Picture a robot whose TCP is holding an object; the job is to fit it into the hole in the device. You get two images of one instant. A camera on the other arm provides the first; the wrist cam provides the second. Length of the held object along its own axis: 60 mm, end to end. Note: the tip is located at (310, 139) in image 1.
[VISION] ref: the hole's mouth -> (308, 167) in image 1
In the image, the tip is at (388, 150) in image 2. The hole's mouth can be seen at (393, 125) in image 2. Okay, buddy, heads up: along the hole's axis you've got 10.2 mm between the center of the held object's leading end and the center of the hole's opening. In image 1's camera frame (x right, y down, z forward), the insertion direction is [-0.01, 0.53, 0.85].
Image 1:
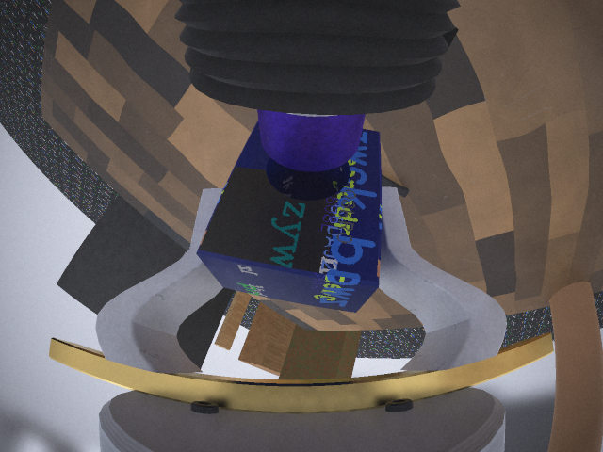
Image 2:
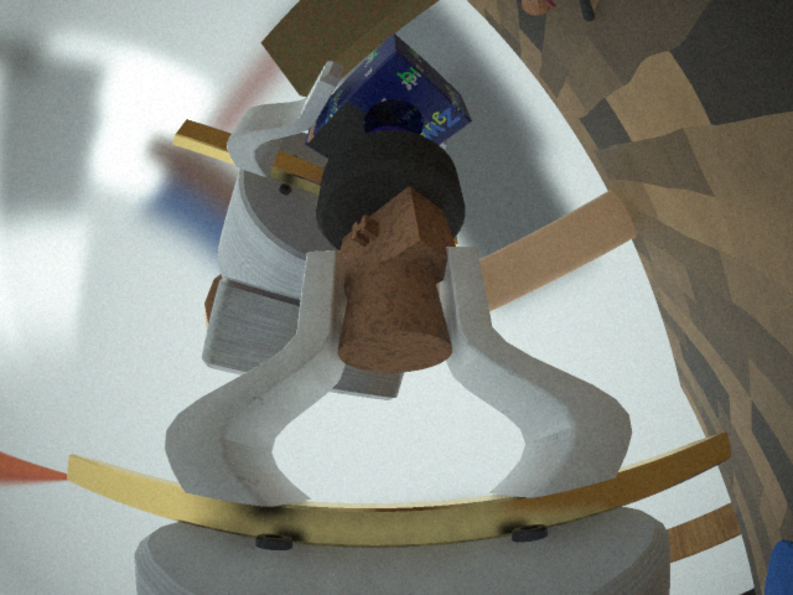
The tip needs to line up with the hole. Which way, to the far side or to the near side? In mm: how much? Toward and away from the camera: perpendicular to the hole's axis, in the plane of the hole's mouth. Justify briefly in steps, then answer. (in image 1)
Image 1: tip at (310, 139), hole at (308, 167)
Image 2: tip at (388, 150), hole at (393, 125)
Let g be the gap along the axis, d the offset away from image 1's camera, and s the offset to the right in image 1
s ≈ 0.2 mm
In image 1 it looks 5.1 mm out along the axis: 0.71 g + 0.71 d = 5.1
In image 2 it looks 7.2 mm out along the axis: 0.51 g - 0.67 d + 0.54 s = 7.2
Solving: g = 10.1 mm, d = -2.9 mm
Final answer: far side, 2.9 mm
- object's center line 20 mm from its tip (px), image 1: (314, 29)
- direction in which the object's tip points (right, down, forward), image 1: [-0.01, 0.53, 0.85]
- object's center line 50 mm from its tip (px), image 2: (393, 304)
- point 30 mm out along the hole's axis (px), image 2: (396, 188)
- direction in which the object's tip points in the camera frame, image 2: [-0.03, -0.86, 0.51]
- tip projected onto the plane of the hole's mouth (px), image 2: (388, 131)
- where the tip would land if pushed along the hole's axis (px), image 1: (308, 177)
